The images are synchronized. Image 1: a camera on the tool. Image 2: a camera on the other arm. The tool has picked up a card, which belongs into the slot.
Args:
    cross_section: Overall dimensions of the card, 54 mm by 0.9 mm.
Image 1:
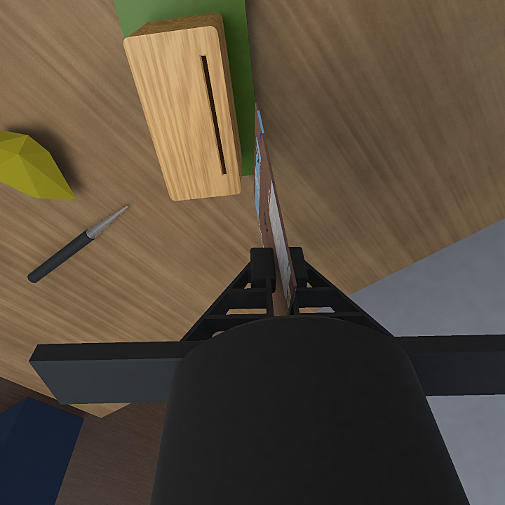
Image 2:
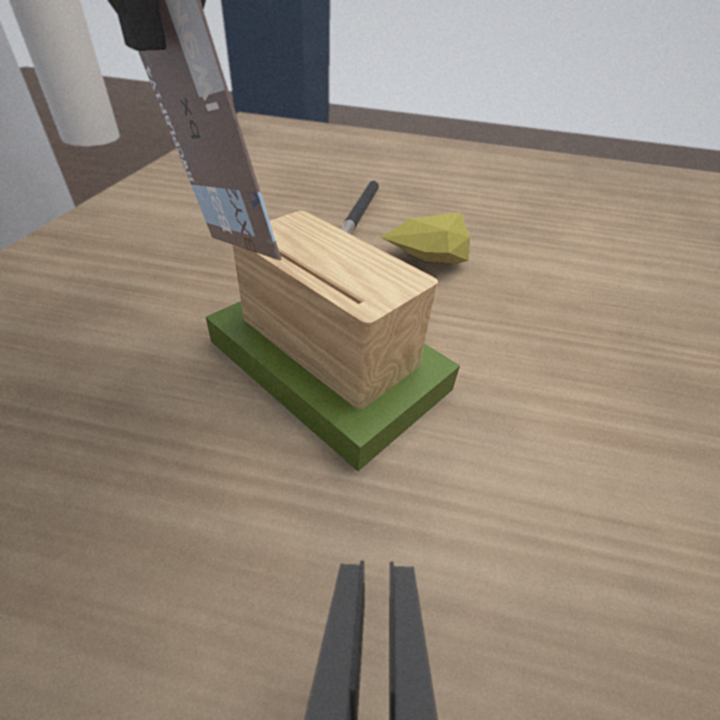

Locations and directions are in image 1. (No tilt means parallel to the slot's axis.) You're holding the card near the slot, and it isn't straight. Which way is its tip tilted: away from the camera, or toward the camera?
toward
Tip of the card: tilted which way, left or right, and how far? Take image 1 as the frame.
7° to the left
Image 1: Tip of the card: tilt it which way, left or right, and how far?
7° to the right
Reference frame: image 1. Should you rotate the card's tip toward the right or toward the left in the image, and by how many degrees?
Toward the right, 7°
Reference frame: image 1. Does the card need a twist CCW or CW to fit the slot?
It needs a 6° twist CCW.
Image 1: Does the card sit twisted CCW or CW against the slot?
It sits twisted 6° CW.
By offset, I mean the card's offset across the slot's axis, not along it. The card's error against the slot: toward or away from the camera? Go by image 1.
Away
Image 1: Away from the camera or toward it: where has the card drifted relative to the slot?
Away from it
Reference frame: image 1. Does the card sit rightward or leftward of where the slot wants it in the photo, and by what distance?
Rightward, 19 mm
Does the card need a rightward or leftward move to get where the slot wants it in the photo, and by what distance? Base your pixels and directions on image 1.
Leftward, 19 mm
